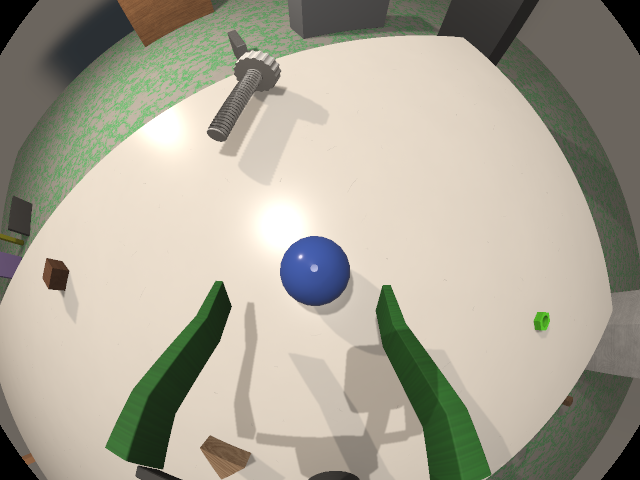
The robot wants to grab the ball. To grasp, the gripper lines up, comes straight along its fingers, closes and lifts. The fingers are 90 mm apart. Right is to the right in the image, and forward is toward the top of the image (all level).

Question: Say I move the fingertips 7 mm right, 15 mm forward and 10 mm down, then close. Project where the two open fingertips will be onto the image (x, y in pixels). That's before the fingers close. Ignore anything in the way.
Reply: (244, 271) and (385, 273)

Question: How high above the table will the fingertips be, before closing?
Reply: 27 mm

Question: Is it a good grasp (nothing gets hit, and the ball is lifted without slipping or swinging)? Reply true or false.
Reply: true
